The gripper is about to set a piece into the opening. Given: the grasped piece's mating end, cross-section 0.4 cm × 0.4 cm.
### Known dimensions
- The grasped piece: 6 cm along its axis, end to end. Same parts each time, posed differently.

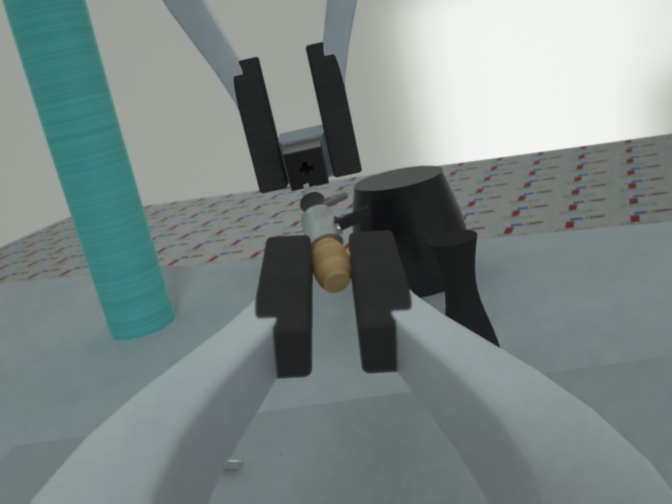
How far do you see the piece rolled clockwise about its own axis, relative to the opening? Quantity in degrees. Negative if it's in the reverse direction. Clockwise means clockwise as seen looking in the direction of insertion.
-12

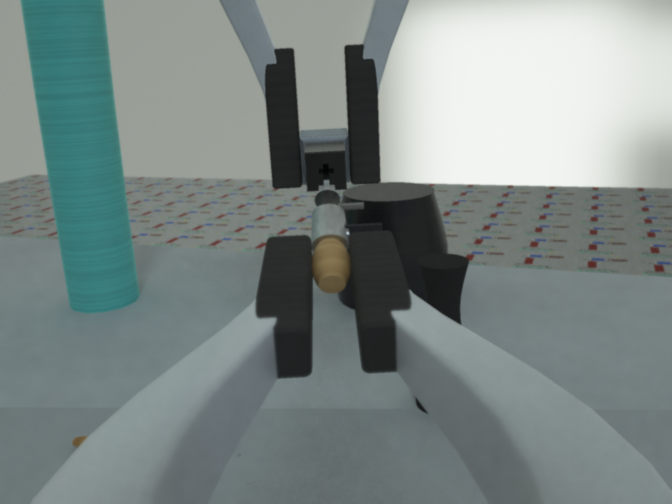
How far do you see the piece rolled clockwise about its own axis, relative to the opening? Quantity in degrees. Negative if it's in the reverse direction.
0
